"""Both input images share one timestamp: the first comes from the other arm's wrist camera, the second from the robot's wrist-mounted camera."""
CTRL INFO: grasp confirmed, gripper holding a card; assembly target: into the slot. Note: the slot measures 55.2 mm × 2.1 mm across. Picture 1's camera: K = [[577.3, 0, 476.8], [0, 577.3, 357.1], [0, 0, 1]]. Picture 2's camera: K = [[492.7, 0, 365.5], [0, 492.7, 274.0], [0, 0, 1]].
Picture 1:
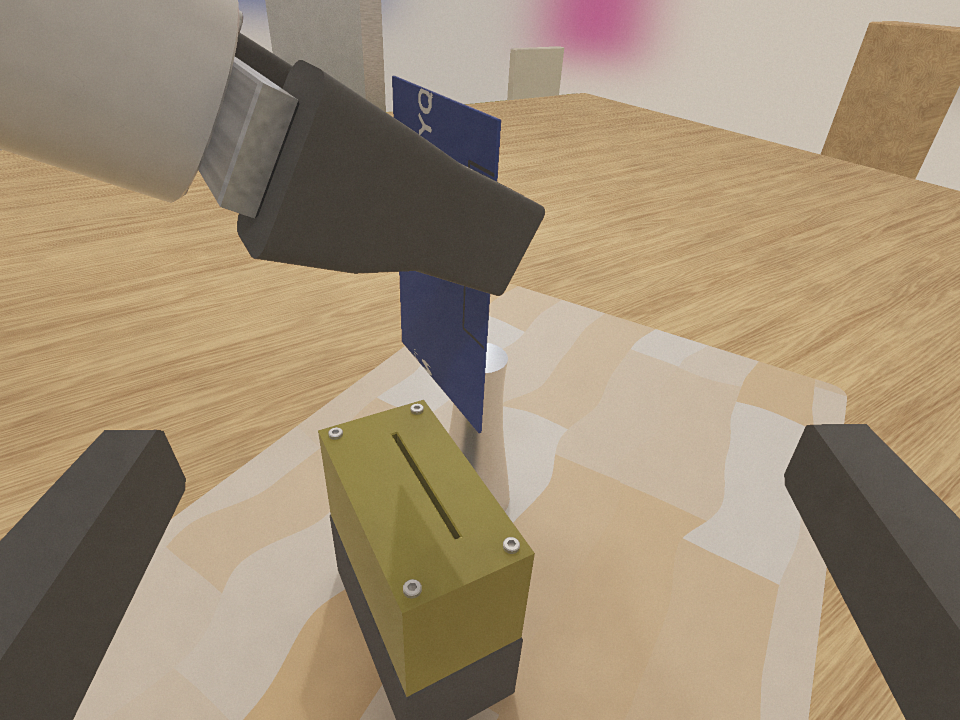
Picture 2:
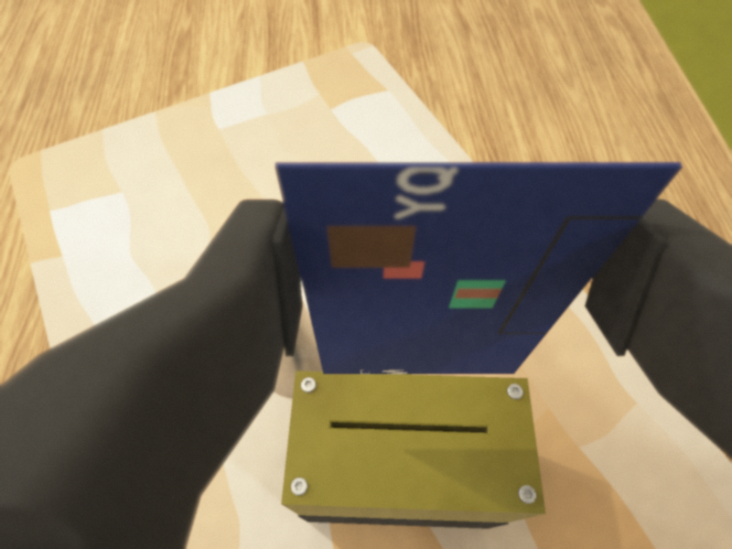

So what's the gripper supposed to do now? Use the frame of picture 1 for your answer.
Shift the card 5 mm left and 3 mm towards the camera. Then guide it straight in.
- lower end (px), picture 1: [437, 383]
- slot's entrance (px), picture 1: [422, 480]
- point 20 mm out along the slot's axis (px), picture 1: [422, 439]
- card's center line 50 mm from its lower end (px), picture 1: [438, 237]
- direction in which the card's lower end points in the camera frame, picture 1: [-0.04, 0.82, 0.57]
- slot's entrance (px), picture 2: [409, 427]
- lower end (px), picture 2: [418, 373]
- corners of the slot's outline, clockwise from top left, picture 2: [331, 421], [486, 426], [487, 432], [331, 427]
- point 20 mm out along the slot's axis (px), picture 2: [413, 412]
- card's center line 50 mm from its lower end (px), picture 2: [442, 290]
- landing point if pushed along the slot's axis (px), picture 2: [407, 410]
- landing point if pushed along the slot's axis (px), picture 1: [437, 474]
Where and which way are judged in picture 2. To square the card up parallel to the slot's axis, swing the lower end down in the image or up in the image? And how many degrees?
0°
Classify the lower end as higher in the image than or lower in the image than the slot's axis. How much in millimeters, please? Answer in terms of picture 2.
higher, 6 mm
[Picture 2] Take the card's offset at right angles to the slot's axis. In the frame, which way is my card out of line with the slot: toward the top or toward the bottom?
top
